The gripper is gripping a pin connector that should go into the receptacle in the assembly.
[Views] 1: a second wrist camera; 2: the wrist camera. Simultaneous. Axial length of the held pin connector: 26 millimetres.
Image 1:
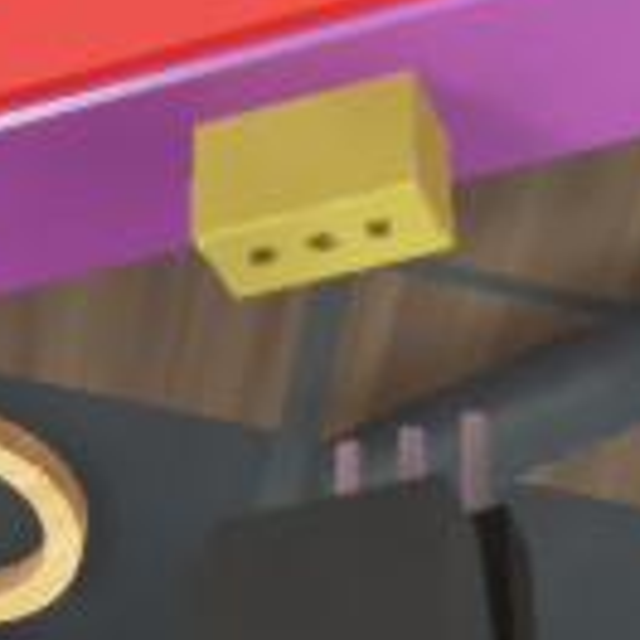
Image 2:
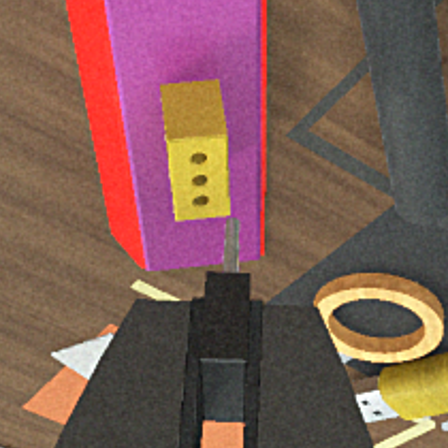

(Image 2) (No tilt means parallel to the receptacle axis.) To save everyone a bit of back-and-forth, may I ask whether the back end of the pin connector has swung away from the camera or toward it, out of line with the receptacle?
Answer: Toward
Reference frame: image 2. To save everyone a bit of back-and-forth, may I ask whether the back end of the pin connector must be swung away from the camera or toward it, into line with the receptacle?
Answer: Away
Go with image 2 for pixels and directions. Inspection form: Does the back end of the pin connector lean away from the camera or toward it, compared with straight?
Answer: The back end leans 2° toward the camera.
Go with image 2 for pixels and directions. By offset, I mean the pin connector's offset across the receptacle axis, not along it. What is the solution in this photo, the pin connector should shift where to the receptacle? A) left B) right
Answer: A
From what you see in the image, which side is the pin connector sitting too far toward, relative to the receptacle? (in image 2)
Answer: The right
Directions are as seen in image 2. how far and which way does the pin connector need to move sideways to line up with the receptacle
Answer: 3.5 mm left
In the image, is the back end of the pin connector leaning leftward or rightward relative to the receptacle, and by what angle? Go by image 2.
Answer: Leftward, 10°
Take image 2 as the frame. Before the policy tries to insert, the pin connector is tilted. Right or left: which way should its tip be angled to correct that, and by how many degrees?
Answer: Left, 10 degrees
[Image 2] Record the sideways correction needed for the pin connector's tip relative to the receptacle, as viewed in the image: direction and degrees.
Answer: Left, 10°
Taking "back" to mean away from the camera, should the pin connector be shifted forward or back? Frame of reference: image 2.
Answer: back
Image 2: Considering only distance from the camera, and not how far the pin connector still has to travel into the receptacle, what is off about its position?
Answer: It is too close to the camera
